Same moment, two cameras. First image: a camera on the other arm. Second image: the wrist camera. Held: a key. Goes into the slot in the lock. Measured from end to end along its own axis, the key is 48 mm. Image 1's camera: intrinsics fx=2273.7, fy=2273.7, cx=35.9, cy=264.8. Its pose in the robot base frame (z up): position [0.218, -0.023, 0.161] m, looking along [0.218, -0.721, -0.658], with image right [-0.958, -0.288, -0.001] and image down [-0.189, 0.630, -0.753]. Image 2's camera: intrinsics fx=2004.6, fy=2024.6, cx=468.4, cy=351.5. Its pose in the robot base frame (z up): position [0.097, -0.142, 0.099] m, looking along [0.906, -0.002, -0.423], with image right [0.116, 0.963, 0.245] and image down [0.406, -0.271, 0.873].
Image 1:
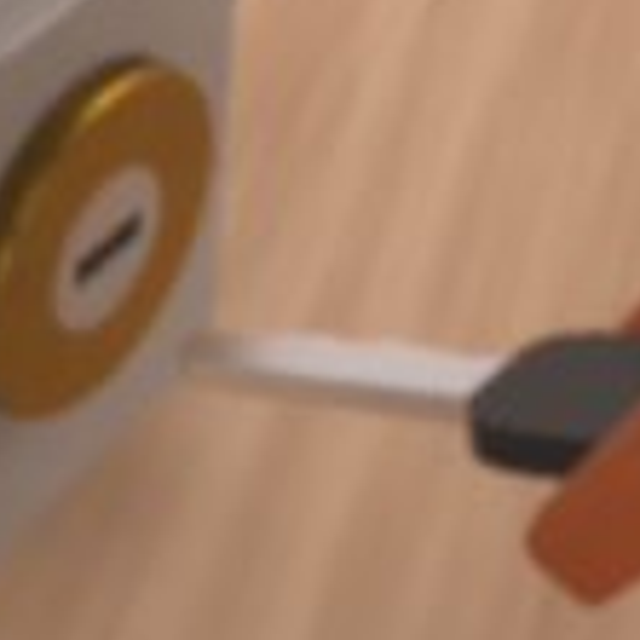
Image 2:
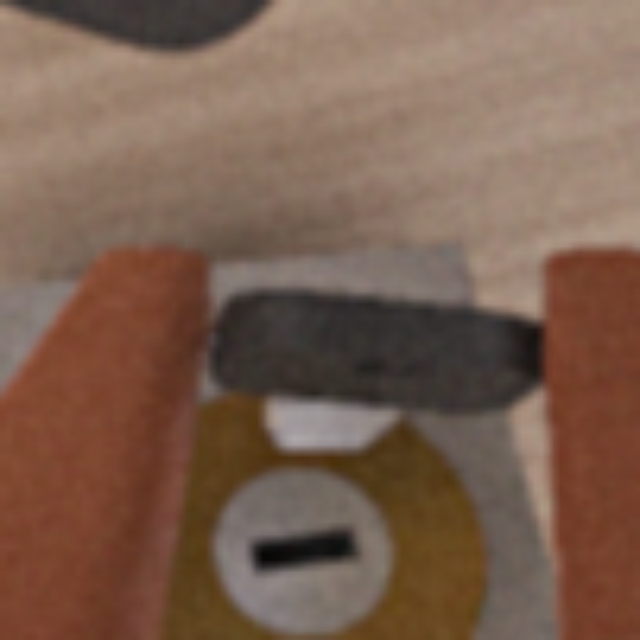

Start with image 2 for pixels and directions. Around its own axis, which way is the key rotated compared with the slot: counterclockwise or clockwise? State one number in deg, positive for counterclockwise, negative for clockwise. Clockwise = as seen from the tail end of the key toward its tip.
-14
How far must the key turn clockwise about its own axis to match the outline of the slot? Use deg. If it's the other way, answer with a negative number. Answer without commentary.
-14
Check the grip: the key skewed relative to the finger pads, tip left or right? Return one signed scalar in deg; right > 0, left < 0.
-11
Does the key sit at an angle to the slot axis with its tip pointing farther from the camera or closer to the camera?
Farther
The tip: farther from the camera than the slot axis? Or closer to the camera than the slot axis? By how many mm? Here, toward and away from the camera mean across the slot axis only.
Farther, 5.8 mm
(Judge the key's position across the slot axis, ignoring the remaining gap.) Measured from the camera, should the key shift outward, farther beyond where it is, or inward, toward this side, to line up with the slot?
Inward
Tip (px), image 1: (187, 350)
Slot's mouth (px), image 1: (107, 248)
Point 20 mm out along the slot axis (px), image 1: (314, 349)
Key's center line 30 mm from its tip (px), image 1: (527, 394)
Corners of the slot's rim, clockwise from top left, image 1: (74, 264), (140, 206), (139, 233), (74, 291)
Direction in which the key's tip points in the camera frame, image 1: [-0.81, -0.09, 0.58]
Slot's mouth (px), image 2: (304, 550)
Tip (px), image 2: (302, 432)
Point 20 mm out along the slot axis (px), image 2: (347, 444)
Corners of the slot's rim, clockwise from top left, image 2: (247, 541), (353, 526), (360, 559), (254, 575)
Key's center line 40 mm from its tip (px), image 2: (379, 350)
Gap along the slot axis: 8.3 mm
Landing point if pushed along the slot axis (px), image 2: (287, 476)
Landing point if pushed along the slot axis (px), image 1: (106, 309)
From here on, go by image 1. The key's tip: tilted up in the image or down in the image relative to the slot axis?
Down
